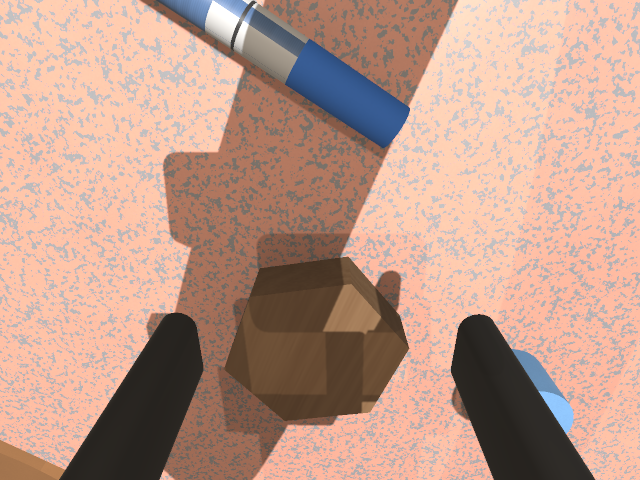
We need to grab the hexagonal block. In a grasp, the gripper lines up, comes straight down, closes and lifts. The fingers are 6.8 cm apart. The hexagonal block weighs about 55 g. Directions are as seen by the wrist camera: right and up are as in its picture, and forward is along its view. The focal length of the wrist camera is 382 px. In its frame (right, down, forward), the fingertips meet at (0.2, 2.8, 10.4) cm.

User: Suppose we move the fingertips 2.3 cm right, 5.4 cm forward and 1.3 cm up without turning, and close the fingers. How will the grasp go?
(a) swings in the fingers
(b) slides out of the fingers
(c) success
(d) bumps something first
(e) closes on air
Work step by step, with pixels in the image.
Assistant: Open fingertips: (298, 276) and (463, 277)
Their height above the table: 1.0 cm
Way in: a finger hits the hexagonal block at (282, 314).
Answer: d

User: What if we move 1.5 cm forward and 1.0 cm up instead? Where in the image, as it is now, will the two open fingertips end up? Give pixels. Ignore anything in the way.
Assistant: (216, 297) and (436, 298)

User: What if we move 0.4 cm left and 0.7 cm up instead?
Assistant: (185, 318) and (436, 319)
